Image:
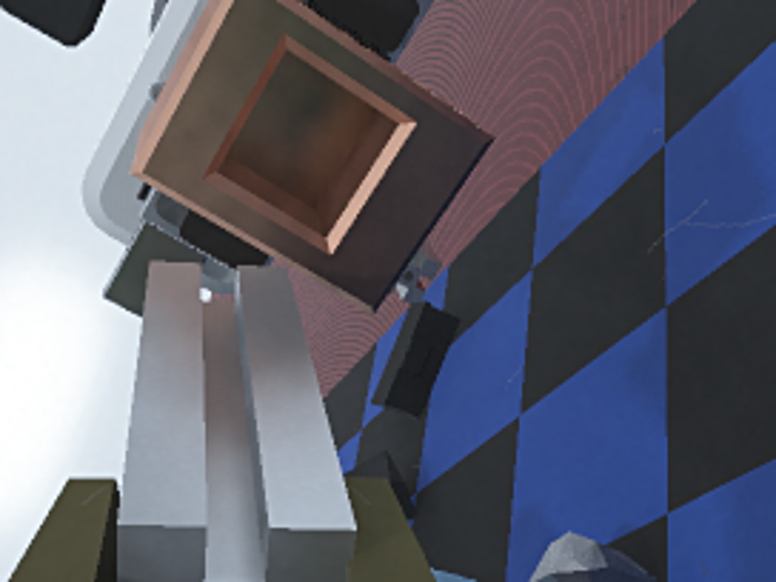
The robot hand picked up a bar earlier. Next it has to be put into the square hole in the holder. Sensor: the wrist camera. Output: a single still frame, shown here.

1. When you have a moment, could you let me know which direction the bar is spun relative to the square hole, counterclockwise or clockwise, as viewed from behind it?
Counterclockwise

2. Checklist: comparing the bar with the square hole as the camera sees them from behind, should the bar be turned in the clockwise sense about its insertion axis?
Yes

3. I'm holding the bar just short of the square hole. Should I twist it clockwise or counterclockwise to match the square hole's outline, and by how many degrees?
Clockwise, 28 degrees.

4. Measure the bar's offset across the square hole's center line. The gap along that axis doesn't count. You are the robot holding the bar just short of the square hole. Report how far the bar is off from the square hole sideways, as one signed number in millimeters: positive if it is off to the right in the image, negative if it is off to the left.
-19.5 mm

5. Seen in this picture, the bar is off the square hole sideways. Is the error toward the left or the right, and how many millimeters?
Toward the left, 19.5 mm

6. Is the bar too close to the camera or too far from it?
Too far
